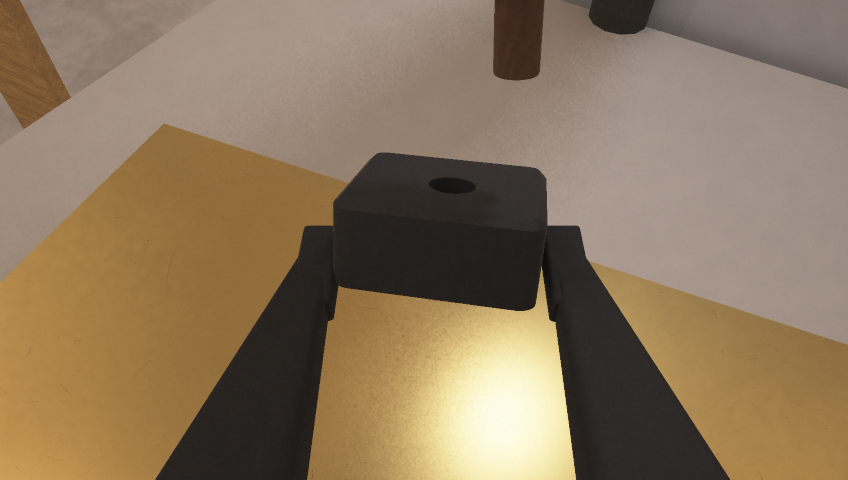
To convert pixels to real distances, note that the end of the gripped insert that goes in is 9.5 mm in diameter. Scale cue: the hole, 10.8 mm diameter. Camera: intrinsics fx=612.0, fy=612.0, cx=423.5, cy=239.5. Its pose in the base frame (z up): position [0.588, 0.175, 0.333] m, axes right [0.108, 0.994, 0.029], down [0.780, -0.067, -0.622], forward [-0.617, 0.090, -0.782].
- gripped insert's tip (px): (516, 73)
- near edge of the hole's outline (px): (450, 193)
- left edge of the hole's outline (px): (428, 183)
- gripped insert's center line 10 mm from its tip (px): (518, 22)
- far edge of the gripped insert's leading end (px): (515, 66)
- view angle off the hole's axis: 70°
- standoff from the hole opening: 26 mm
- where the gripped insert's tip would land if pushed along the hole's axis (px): (502, 192)
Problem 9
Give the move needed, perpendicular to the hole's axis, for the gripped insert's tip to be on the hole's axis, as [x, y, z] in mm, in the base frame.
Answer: [-4.4, -10.6, -1.3]
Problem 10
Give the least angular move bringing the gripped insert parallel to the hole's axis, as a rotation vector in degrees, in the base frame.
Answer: [-6, -7, -2]
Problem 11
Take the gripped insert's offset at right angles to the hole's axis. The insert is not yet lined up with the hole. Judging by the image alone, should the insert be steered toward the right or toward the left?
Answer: Toward the left
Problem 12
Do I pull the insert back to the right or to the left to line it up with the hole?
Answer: left
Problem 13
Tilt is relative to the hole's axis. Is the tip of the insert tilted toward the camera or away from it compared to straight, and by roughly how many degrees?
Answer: Away from the camera, 8°
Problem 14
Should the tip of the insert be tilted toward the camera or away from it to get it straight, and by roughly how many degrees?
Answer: Toward the camera, 8°
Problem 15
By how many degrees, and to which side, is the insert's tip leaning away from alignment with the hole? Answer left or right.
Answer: 4 degrees, right
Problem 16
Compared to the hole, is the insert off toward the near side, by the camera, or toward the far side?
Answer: Toward the near side, 2 mm.
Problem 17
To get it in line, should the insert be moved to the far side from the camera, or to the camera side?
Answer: To the far side from the camera, 2 mm.
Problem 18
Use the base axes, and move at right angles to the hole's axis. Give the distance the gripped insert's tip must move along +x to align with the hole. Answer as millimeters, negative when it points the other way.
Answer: -4
